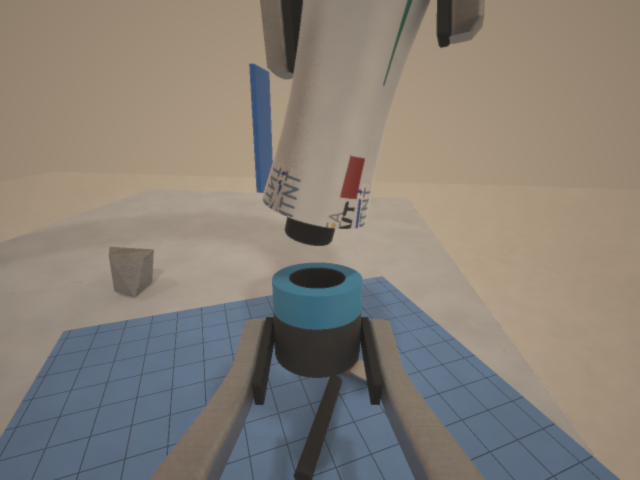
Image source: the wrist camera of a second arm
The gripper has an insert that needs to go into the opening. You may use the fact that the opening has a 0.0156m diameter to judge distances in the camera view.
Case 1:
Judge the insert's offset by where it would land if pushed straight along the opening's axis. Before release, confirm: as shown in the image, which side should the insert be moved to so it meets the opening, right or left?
Right
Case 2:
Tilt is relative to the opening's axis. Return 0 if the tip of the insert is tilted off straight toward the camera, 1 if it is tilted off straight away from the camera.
1
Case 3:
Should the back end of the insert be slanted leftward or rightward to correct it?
It should be slanted leftward.
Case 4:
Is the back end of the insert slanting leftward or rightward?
It slants rightward.
